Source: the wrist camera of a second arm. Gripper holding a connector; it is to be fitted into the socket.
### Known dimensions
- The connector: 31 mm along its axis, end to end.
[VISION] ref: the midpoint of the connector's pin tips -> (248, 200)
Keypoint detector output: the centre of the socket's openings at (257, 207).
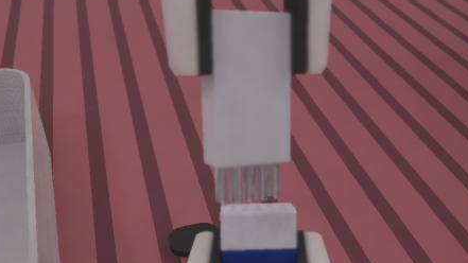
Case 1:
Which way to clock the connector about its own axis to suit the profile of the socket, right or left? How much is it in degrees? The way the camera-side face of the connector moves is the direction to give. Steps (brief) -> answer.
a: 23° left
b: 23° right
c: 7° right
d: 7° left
Across its tip, its midline runs from (218, 203) to (275, 196)
Matched to the socket, that would run from (216, 200) to (279, 199)
So it's rolled about 23° right
So: a
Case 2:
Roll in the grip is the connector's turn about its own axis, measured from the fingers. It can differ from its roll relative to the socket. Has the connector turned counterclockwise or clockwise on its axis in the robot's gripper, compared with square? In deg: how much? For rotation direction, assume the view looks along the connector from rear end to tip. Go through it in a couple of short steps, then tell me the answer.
Across its tip, its midline runs from (218, 203) to (275, 196)
Square in the fingers, that would run from (217, 203) to (277, 197)
So it's rolled about 5° counterclockwise
So: Counterclockwise, 5°
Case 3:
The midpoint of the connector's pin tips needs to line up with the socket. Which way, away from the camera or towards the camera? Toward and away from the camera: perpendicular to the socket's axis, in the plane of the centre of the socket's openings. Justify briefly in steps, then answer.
Tip at (248, 200), socket at (257, 207)
Gap along the axis ≈ 4.4 mm
Pushed straight in, it lands at (248, 224)
Its miss has a component of 16.3 px towards the camera
Scale that way ≈ 1.35 px/mm
Offset = 16.3 / 1.35 = 12.1 mm
So: Away
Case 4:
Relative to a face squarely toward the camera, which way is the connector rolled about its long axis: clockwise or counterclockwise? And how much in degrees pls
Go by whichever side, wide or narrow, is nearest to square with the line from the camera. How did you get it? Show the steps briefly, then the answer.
Across its tip, its midline runs from (218, 203) to (275, 196)
Square to the camera, that would run from (216, 200) to (279, 199)
So it's rolled about 25° counterclockwise
So: Counterclockwise, 25°
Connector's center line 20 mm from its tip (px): (245, 84)
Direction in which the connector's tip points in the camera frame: [0.01, 0.97, 0.23]
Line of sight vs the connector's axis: 77°
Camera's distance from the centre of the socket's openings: 10.5 cm
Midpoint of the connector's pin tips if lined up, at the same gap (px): (257, 186)
